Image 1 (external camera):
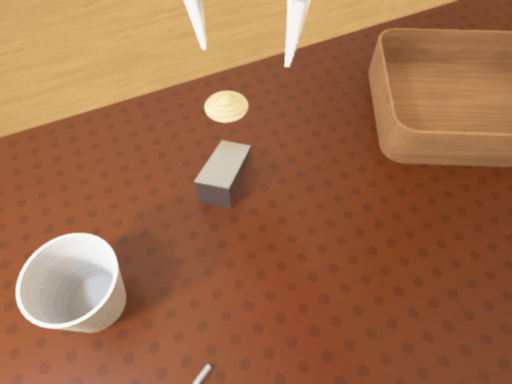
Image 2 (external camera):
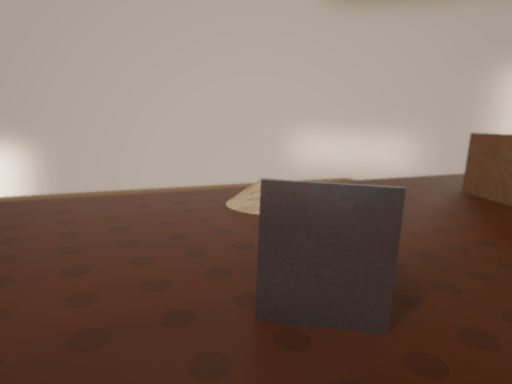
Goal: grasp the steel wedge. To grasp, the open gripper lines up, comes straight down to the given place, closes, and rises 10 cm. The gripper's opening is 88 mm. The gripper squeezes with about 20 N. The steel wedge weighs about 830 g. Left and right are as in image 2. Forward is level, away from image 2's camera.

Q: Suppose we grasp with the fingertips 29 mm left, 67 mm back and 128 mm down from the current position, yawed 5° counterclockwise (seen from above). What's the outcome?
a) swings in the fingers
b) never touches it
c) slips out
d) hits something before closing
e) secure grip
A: e
